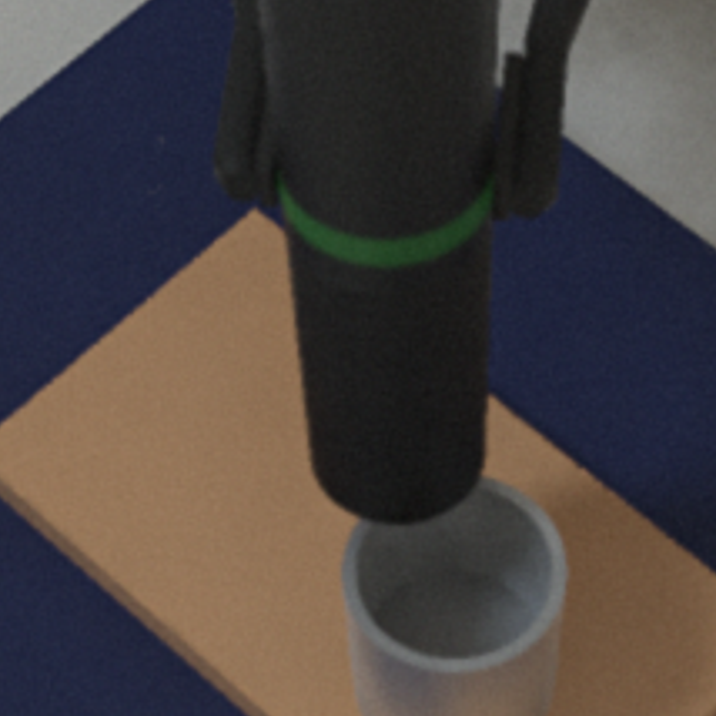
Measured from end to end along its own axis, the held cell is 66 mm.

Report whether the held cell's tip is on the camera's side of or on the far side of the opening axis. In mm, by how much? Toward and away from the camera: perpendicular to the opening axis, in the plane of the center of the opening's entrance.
Far side, 12 mm
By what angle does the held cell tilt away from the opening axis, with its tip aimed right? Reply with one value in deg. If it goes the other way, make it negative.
0
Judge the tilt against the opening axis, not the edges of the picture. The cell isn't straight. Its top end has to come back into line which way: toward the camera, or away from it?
toward
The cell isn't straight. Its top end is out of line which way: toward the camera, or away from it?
away
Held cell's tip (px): [398, 453]
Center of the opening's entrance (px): [454, 570]
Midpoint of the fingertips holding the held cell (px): [383, 195]
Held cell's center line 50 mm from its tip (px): [382, 67]
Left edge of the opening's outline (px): [355, 572]
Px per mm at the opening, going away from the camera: 8.6
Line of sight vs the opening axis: 29 deg
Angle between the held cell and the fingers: 90 deg
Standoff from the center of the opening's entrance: 2 mm
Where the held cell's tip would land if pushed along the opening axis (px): [398, 466]
